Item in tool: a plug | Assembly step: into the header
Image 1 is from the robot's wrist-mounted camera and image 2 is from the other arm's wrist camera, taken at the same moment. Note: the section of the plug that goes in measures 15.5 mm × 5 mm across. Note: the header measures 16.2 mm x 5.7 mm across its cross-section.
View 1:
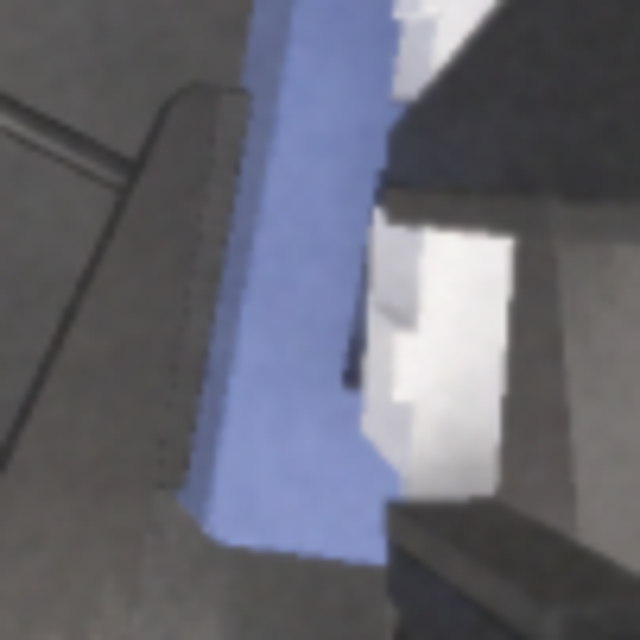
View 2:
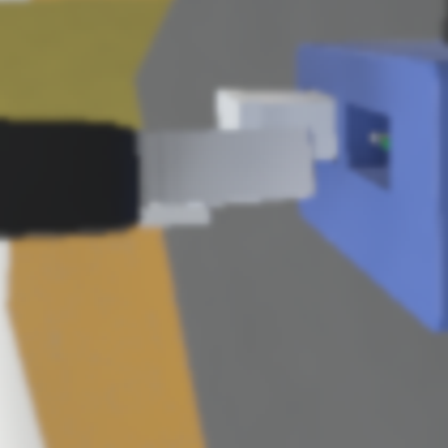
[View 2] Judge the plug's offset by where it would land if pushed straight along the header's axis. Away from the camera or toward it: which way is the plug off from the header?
toward

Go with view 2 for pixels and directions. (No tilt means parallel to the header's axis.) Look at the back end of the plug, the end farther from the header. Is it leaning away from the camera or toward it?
Toward it

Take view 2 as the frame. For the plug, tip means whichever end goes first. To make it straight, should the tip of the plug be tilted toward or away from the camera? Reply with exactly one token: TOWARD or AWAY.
TOWARD

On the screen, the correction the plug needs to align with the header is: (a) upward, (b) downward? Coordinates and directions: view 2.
(a) upward

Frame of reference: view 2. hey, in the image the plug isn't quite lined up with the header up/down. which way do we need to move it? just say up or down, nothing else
up

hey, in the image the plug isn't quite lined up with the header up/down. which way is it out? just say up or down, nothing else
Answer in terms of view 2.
down
